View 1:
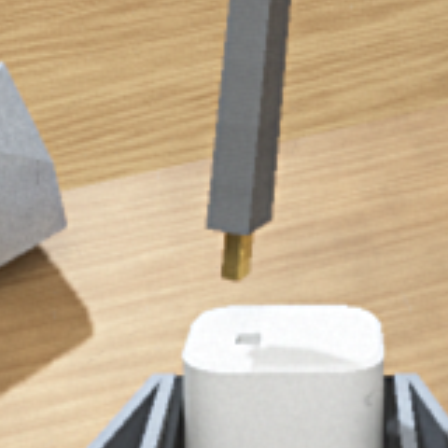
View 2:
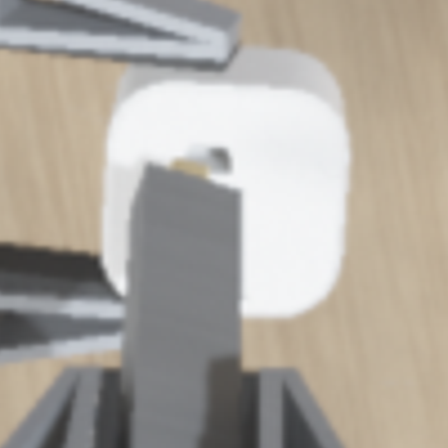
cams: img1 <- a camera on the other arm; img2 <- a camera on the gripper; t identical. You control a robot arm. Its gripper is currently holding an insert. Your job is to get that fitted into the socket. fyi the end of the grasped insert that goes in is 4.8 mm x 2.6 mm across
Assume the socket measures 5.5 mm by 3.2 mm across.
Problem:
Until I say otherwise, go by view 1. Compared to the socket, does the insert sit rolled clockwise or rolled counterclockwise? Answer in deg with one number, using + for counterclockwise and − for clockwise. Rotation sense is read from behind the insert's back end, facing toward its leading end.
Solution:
-14
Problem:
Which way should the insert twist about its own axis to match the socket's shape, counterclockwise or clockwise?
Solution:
counterclockwise
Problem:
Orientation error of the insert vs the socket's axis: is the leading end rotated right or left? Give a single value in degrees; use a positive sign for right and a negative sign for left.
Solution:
-6
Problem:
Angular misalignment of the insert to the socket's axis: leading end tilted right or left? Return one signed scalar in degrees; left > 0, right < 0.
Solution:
6
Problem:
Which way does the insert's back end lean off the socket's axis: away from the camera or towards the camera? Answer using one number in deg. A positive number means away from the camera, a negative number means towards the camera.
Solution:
1
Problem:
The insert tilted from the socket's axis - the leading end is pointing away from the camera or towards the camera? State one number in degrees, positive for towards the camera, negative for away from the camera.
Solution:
1
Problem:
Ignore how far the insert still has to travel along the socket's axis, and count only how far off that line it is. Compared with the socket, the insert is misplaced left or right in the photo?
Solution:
Left
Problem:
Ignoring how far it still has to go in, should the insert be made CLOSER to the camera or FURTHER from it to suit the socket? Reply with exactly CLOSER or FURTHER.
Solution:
FURTHER
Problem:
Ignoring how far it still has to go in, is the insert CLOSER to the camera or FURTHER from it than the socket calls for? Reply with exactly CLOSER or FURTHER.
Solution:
CLOSER
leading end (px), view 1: (234, 276)
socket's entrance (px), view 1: (248, 338)
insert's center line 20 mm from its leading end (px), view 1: (249, 116)
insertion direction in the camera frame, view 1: [0.00, 0.99, 0.12]
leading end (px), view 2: (187, 171)
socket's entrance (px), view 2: (208, 160)
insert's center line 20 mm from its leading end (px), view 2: (184, 263)
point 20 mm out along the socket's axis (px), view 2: (204, 228)
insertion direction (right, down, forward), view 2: [-0.01, -0.15, 0.99]
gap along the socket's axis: 9 mm
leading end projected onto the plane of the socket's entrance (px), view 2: (189, 144)
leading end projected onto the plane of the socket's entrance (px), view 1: (235, 343)
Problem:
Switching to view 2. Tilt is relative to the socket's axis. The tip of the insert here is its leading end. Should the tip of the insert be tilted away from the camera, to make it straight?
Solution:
Yes
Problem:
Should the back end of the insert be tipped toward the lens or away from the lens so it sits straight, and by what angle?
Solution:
Toward the lens, 6°
